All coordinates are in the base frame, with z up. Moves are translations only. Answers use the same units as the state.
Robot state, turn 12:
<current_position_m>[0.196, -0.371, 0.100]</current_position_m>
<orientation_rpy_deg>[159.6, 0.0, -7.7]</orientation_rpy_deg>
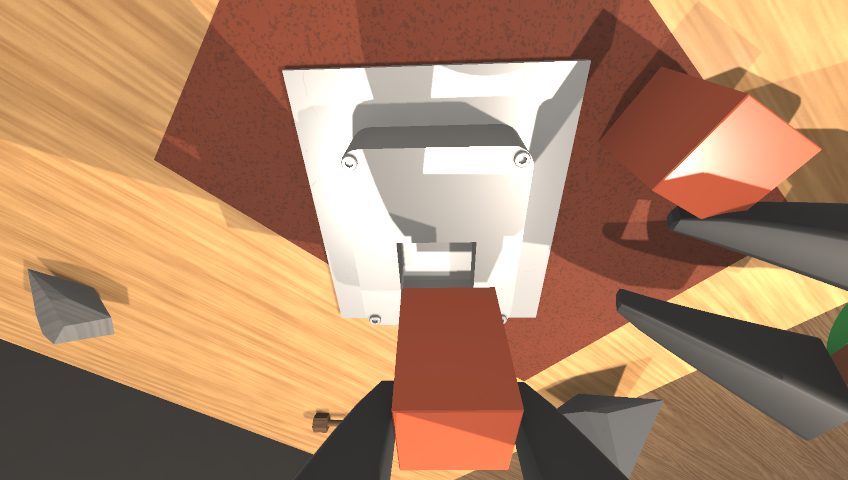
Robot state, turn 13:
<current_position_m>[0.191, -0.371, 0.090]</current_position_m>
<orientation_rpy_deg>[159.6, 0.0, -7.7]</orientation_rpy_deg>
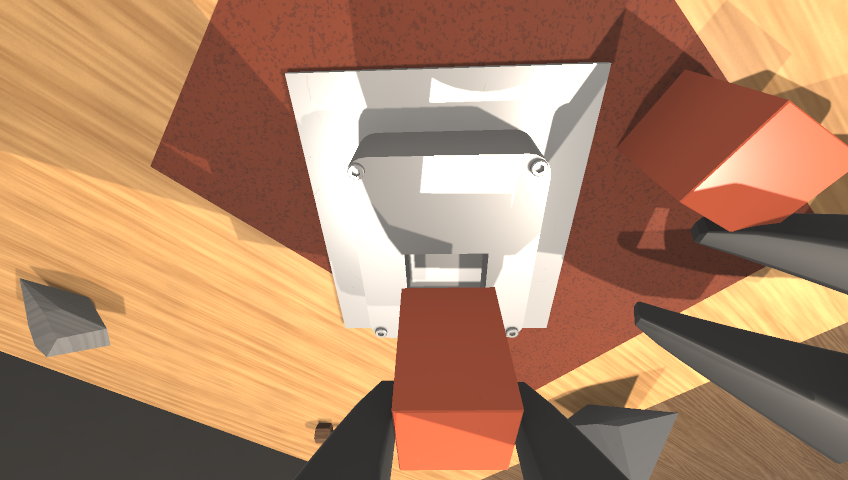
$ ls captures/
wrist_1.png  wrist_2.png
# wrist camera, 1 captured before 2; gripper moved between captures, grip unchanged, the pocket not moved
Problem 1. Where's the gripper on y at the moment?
-0.371 m

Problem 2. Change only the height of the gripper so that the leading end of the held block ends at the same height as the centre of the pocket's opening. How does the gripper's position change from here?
[0.000, 0.000, -0.022]
